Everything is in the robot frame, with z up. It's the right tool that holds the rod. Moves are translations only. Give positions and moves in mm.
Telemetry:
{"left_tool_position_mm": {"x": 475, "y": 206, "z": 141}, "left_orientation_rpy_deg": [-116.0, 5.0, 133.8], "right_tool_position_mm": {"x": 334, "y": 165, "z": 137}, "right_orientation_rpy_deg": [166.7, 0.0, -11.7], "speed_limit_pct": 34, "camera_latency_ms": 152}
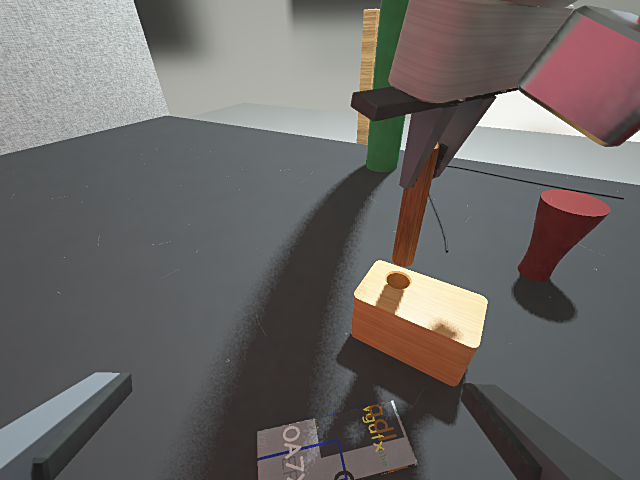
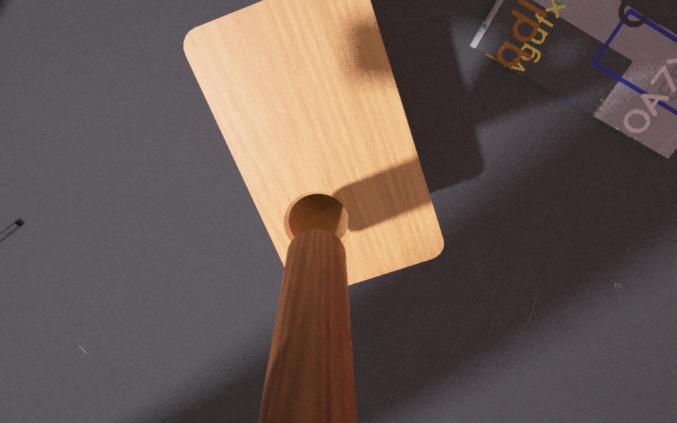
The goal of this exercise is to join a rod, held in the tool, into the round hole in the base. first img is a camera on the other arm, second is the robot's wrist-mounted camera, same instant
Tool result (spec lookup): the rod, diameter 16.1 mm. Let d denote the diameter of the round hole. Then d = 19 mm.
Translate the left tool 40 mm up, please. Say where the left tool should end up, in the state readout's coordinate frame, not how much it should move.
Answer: {"x": 475, "y": 206, "z": 181}
